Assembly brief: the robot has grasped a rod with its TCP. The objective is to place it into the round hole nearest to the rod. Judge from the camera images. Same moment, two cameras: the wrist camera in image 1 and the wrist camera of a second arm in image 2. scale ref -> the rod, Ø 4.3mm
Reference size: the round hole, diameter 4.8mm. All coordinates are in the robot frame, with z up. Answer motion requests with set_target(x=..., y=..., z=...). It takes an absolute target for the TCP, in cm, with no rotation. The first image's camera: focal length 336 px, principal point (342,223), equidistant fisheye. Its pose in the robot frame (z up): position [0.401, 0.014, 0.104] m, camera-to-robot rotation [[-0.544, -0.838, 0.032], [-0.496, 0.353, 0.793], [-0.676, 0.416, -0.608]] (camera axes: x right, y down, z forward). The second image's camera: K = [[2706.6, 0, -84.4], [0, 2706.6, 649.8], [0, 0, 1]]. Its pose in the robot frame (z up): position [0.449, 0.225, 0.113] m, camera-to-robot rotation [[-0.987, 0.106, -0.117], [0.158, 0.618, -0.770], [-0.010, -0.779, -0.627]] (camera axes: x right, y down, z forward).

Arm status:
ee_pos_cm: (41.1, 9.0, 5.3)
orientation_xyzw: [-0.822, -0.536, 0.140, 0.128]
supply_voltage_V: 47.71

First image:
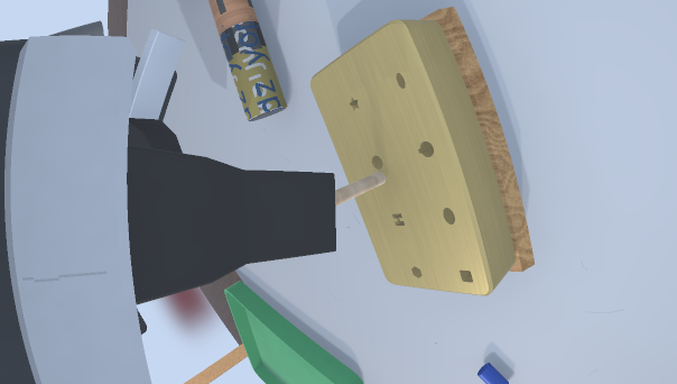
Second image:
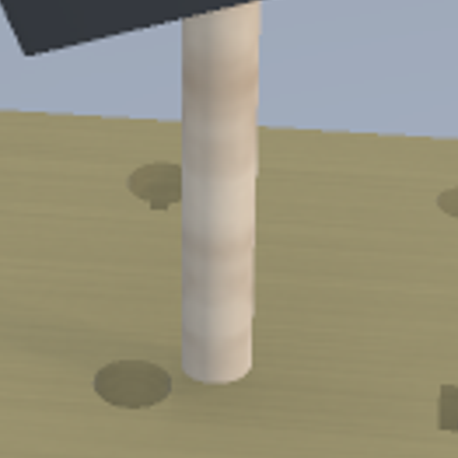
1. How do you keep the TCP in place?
set_target(x=41.1, y=9.0, z=5.3)
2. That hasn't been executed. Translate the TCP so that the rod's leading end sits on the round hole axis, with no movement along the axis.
set_target(x=41.6, y=8.9, z=5.3)
